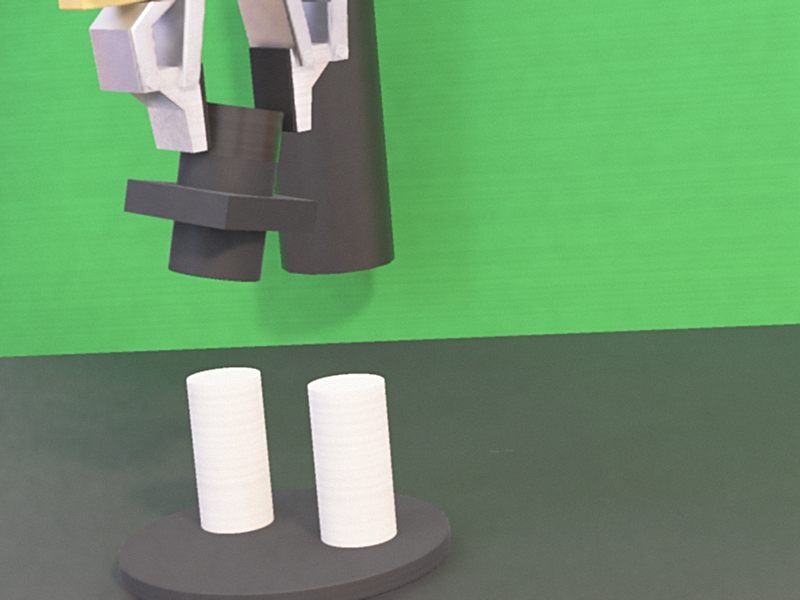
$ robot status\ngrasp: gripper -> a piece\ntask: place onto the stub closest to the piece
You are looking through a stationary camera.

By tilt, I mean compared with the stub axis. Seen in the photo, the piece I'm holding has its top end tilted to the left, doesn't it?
No

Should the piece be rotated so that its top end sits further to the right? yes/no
no

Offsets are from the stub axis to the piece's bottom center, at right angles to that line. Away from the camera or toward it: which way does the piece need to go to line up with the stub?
toward

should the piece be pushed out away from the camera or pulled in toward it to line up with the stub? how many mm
pulled in toward the camera, 2.7 mm

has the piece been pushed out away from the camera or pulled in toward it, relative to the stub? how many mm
pushed out away from the camera, 2.7 mm

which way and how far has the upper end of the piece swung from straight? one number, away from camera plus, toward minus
+3.3°
